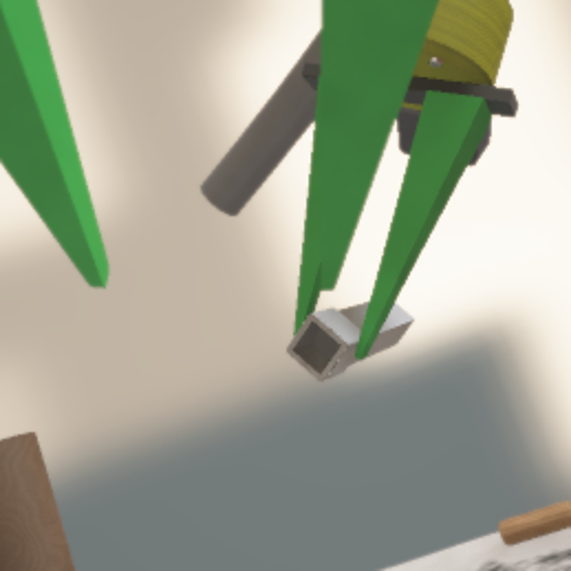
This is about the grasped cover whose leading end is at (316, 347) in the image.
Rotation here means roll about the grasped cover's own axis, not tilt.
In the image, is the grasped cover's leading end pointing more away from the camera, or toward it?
Toward
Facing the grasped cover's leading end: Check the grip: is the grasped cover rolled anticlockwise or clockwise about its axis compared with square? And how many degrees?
Clockwise, 26°
